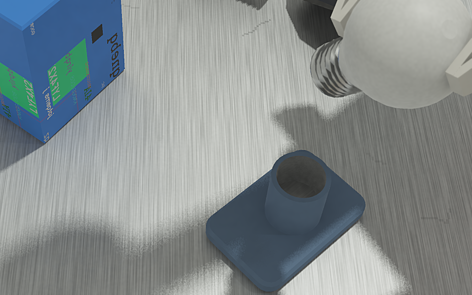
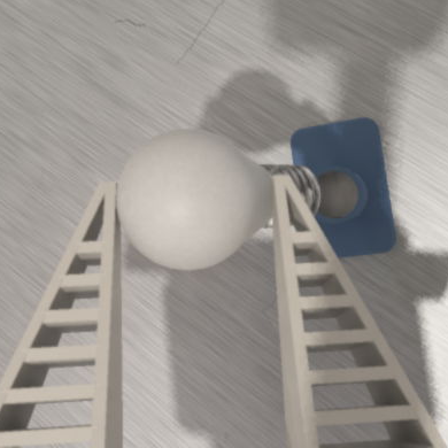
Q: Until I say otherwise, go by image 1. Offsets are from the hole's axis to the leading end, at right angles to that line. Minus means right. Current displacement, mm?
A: -1 mm
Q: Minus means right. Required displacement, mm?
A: 1 mm
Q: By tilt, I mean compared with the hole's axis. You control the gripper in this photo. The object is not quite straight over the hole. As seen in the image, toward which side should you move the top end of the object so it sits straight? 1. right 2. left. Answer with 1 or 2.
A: 2
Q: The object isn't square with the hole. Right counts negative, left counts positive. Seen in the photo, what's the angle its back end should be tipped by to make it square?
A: 27°
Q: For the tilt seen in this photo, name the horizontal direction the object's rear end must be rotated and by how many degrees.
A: Left, 27°
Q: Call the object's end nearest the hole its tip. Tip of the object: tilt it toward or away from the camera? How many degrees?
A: Toward, 22°
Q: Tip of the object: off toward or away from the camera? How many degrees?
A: Away, 22°
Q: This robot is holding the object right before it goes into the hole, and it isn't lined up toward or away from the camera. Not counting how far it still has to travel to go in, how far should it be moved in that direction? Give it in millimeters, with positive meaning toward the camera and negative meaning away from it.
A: -1 mm
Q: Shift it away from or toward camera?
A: Away
